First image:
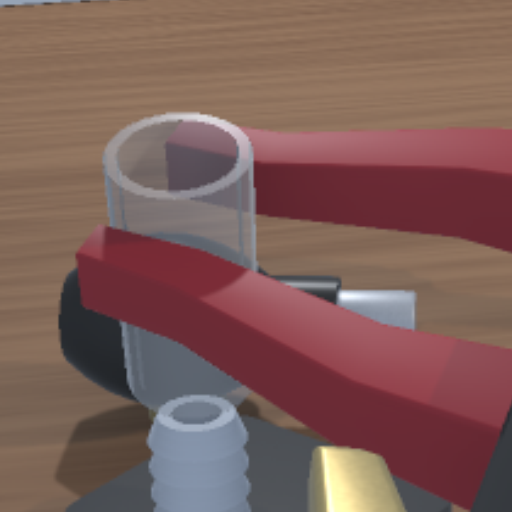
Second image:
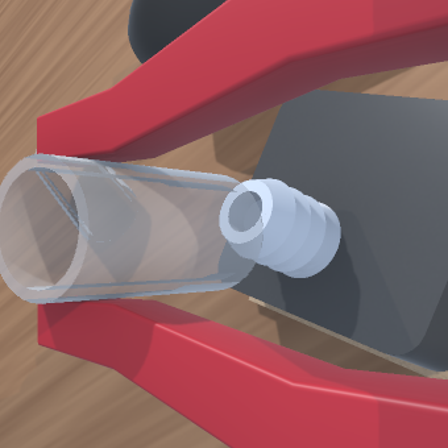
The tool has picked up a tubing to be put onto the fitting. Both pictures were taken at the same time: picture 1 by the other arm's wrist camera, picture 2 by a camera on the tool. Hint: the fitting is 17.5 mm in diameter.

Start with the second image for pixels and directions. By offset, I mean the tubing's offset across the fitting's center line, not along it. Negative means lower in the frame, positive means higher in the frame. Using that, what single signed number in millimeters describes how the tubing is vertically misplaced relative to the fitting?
-6.3 mm
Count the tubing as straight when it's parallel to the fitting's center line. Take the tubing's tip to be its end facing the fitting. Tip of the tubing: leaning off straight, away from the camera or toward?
Away
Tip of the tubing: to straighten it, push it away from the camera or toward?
Toward
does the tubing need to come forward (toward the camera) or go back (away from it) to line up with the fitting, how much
back, 6.9 mm
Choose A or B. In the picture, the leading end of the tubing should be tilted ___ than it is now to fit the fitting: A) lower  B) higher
A
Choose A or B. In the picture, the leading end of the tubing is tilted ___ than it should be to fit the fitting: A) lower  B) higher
B
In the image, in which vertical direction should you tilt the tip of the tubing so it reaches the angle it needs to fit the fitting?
Down
